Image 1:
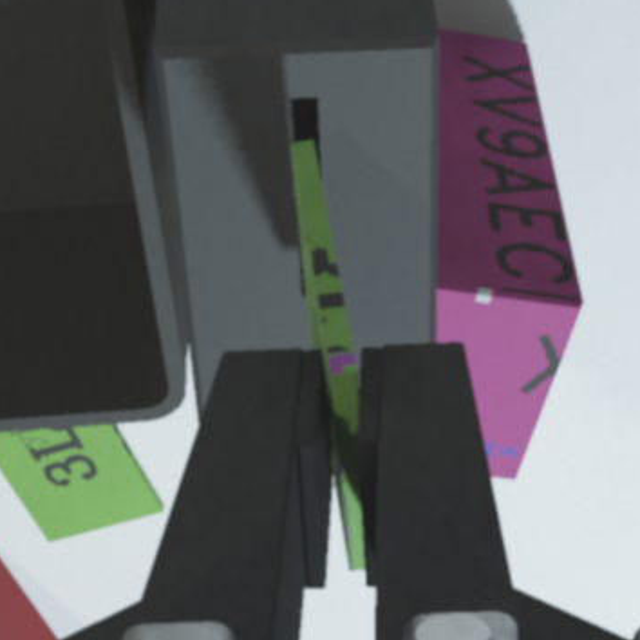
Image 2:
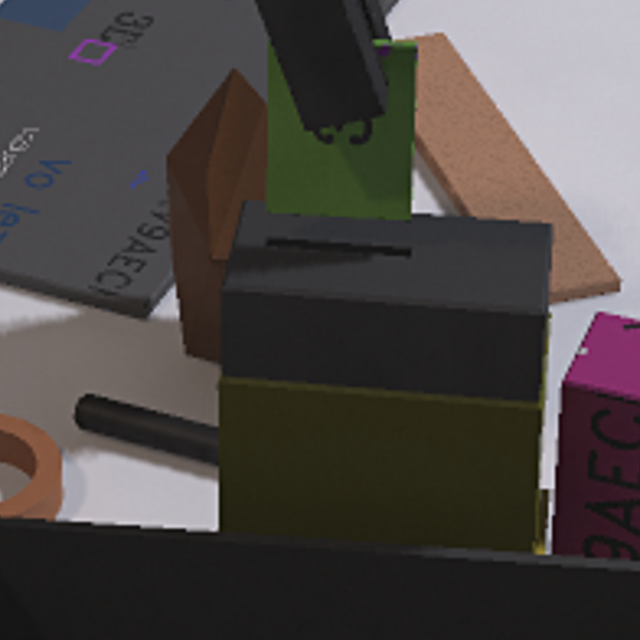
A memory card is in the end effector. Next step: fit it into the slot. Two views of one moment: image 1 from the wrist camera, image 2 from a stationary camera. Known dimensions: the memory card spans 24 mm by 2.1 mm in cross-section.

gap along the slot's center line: 6.6 mm
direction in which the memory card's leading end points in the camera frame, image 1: [-0.14, -0.67, 0.73]
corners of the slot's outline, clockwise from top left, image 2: (266, 237), (412, 248), (410, 257), (264, 245)
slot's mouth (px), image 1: (309, 201)
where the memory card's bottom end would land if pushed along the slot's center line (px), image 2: (338, 247)
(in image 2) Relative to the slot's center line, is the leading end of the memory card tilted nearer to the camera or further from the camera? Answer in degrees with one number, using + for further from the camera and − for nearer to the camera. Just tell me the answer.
-5
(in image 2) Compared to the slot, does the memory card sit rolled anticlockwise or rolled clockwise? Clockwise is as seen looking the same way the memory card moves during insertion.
anticlockwise
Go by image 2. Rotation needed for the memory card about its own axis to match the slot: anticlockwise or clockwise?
clockwise
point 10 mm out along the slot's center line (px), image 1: (312, 265)
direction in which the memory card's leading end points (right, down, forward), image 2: [0.00, 0.89, 0.45]
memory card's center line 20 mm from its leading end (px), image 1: (336, 381)
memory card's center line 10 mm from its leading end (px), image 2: (340, 160)
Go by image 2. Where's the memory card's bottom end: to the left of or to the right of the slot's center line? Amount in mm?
0.0 mm
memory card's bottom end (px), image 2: (338, 214)
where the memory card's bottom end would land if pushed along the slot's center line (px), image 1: (309, 201)
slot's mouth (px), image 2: (338, 247)
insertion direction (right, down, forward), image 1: [-0.06, -0.68, 0.73]
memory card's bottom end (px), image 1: (311, 242)
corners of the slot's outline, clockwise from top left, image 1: (290, 98), (318, 97), (327, 295), (301, 297)
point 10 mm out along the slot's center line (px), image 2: (339, 196)
